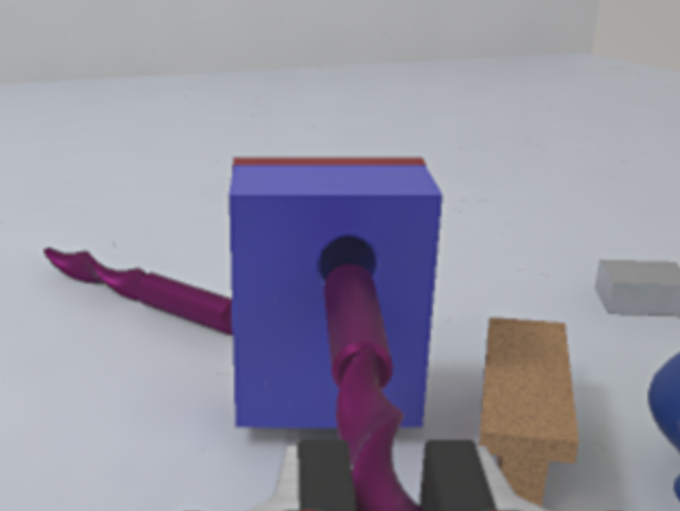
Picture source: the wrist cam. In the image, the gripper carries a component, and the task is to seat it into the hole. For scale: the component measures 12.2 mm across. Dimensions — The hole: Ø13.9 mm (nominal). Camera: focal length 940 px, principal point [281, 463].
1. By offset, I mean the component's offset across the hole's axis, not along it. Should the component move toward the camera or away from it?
toward
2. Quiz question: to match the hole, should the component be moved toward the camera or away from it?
Toward it
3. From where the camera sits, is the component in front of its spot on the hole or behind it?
behind
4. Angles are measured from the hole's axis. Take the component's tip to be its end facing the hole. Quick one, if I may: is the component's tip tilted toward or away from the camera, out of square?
Toward
